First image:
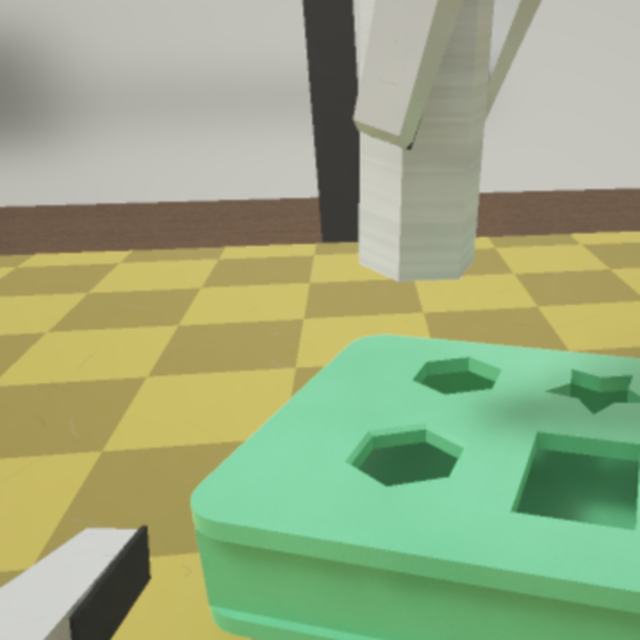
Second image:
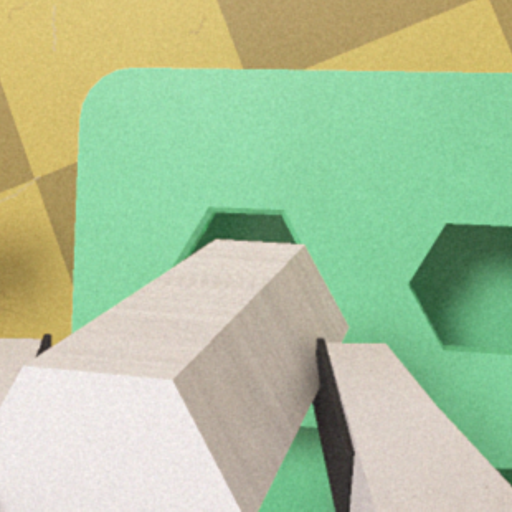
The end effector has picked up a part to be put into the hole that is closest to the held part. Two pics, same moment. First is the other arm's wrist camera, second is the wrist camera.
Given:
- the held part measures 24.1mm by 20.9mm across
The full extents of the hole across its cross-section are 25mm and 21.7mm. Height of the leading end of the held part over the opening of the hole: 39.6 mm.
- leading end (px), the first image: (417, 262)
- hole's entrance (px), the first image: (408, 452)
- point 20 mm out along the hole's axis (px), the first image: (405, 367)
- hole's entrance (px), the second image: (244, 275)
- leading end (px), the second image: (258, 320)
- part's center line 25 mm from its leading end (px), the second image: (204, 383)
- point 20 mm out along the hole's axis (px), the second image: (218, 292)
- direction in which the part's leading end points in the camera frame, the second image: [0.23, -0.05, 0.97]
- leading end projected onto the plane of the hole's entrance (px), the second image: (301, 278)
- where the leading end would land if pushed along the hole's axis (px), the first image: (422, 429)
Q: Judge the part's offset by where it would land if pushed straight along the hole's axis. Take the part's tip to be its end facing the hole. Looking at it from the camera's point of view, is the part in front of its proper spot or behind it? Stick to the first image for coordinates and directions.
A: behind
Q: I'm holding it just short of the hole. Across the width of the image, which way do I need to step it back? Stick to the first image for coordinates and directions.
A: To the left.
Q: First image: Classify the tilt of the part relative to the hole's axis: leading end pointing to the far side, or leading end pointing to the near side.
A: far side
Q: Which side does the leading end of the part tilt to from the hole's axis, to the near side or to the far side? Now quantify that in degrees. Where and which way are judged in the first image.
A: 4° to the far side
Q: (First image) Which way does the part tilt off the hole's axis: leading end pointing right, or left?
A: left
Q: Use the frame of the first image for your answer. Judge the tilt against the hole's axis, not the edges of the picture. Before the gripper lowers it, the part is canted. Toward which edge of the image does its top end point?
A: Right
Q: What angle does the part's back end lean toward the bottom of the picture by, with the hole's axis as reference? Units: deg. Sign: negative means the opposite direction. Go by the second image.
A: 5
